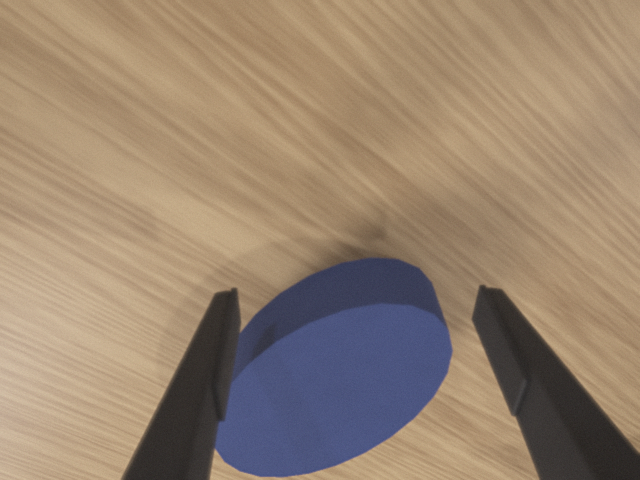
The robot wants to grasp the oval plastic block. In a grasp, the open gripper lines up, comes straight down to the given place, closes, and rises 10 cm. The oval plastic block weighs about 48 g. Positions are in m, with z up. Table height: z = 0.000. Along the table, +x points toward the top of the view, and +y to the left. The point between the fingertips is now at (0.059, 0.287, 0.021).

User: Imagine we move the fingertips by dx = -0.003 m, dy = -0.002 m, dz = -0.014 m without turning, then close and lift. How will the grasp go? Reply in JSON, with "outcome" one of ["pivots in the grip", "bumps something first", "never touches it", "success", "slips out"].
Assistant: {"outcome": "slips out"}

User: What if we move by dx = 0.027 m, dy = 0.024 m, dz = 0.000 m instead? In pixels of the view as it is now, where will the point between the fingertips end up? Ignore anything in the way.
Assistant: (232, 191)

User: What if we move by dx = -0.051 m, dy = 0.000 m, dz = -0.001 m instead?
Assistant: (349, 441)
